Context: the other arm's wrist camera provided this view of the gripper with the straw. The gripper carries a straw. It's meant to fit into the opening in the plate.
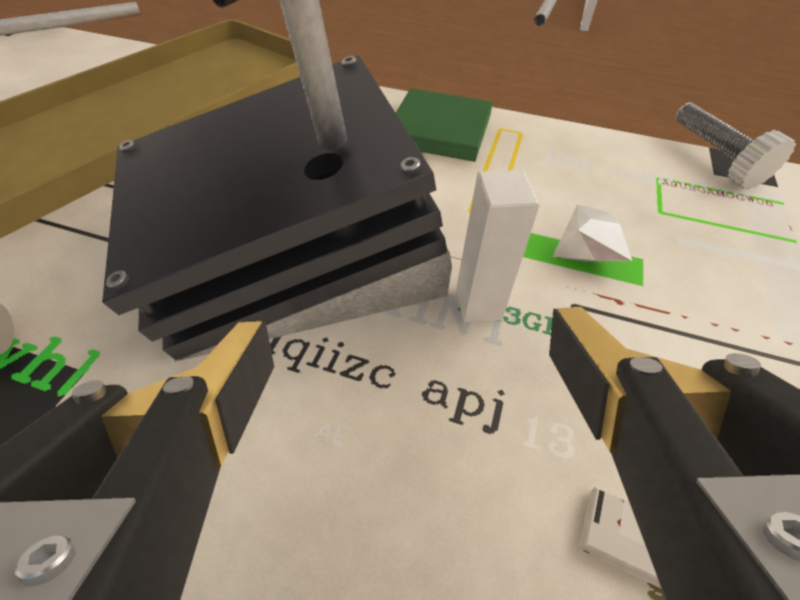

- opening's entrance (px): (323, 166)
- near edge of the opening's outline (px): (327, 178)
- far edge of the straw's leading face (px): (329, 130)
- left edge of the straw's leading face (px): (318, 144)
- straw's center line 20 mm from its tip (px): (320, 87)
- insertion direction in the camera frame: [0.20, 0.57, 0.80]
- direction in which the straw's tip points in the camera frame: [0.06, 0.49, 0.87]
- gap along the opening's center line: 3.3 mm
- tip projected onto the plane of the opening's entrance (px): (335, 148)
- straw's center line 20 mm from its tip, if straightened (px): (311, 84)
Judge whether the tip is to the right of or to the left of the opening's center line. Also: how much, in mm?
right, 6.1 mm
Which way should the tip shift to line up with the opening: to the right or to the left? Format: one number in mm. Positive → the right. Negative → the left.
-6.1
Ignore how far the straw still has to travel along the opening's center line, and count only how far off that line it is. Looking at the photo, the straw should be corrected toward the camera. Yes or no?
Yes
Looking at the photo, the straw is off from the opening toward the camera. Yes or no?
No
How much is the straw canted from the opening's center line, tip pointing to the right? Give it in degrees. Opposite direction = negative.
-6
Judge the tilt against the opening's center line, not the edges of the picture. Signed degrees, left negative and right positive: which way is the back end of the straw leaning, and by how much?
+6°
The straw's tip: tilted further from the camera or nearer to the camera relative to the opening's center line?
further
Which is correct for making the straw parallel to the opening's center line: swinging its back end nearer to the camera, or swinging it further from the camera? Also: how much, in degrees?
further, 8°
